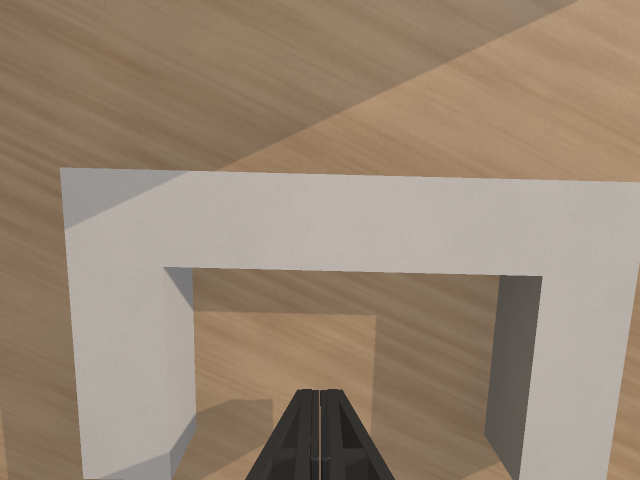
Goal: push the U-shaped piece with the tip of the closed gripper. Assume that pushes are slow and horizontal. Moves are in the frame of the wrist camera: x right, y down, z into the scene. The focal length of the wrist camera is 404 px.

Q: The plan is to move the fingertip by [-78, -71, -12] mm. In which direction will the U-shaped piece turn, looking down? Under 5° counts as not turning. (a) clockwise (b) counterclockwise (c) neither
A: a
